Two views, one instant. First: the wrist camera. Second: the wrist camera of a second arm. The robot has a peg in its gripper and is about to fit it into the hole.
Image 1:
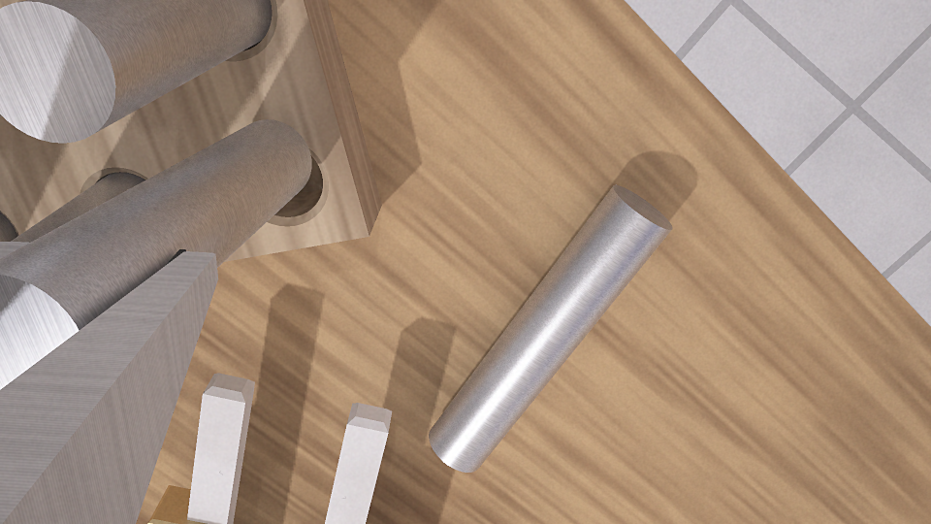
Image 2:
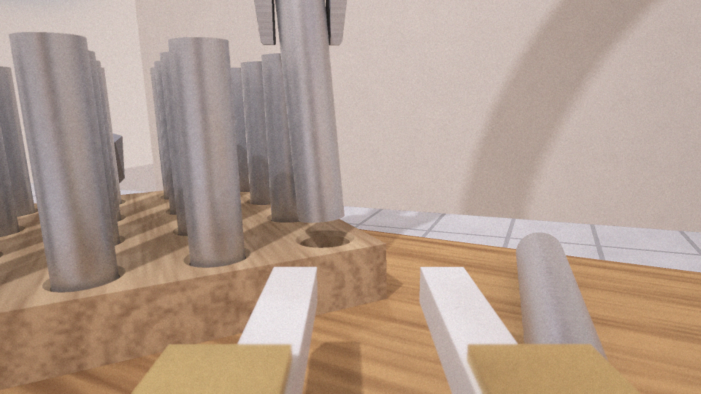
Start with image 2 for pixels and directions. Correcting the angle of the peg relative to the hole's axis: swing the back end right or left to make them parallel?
right
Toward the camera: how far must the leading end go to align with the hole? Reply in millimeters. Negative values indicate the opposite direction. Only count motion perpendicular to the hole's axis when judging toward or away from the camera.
9
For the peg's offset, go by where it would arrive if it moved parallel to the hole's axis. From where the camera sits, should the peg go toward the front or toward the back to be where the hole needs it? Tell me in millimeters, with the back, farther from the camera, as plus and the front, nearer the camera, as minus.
-9 mm
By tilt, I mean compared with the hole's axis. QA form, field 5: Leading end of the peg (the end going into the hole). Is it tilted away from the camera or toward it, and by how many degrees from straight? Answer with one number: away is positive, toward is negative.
-3°
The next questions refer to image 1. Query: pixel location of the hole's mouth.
(281, 182)
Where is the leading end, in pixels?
(272, 160)
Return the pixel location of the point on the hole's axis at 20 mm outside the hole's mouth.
(260, 209)
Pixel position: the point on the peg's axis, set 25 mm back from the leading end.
(235, 186)
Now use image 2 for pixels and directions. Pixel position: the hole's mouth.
(324, 238)
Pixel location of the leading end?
(321, 217)
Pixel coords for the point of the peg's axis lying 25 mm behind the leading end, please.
(316, 162)
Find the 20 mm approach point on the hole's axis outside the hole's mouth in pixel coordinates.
(323, 193)
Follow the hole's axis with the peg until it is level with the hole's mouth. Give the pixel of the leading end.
(322, 233)
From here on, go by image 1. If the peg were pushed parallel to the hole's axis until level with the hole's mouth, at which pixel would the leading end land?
(279, 151)
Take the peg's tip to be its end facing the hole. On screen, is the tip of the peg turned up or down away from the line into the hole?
down
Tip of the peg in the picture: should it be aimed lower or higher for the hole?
higher
